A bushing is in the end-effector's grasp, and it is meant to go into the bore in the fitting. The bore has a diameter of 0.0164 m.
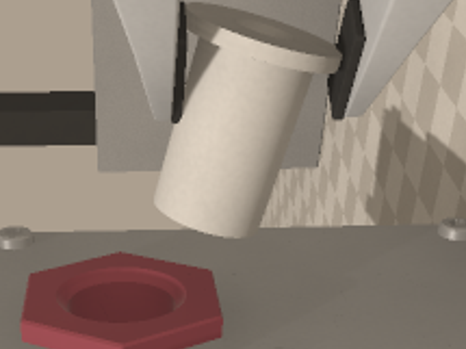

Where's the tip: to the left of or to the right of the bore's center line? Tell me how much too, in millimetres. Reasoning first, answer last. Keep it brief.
Tip at (206, 213), bore at (121, 293)
Gap along the axis ≈ 12.3 mm
Pushed straight in, it lands at (203, 292)
Its miss has a component of 82.6 px right
Scale that way ≈ 6.6 px/mm
Offset = 82.6 / 6.6 = 12.5 mm
So: right, 12.5 mm
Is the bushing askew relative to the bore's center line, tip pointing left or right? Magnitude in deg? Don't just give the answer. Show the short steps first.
Tip at (206, 213)
20 mm back along its center line: (250, 72)
If it were straight, that would be at (210, 66)
The difference has a component of 40.2 px right
At about 7.59 px/mm, that's 40.2 / 7.59 = 5.3 mm
Its rear end leans asin(5.3 / 20) = 15° that way, so its tip points left
So: left, 15 deg
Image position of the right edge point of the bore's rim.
(175, 293)
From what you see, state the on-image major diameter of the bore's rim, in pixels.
108 px
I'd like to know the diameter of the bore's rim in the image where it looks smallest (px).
45 px
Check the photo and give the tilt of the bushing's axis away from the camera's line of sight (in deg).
72 deg
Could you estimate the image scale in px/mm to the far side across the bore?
2.8
